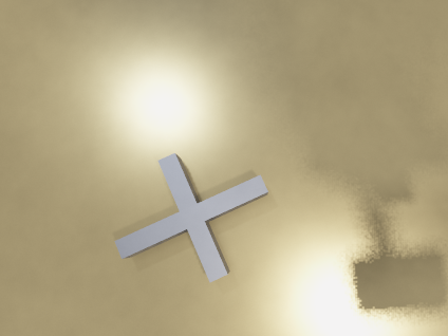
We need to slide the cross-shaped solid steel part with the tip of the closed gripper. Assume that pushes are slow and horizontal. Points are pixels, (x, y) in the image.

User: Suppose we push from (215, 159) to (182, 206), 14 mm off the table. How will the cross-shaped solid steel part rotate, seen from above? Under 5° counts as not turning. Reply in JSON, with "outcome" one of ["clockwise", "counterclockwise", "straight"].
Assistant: {"outcome": "counterclockwise"}

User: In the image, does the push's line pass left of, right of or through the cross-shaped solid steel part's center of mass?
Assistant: Left of it

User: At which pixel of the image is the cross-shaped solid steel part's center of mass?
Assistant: (194, 216)
